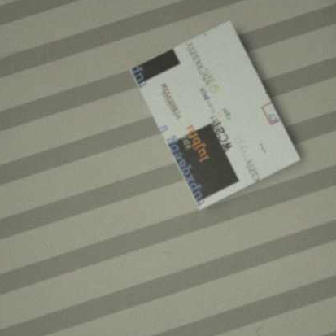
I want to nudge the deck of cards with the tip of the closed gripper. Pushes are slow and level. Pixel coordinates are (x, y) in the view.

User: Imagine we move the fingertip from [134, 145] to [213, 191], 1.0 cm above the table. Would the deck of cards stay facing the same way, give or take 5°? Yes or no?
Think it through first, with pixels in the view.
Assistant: In the view, it goes mostly right.
The center of mass is at [216, 118].
The push's line passes below the center of mass.
Pushing right, below the center of mass, turns it counterclockwise.
Answer: No
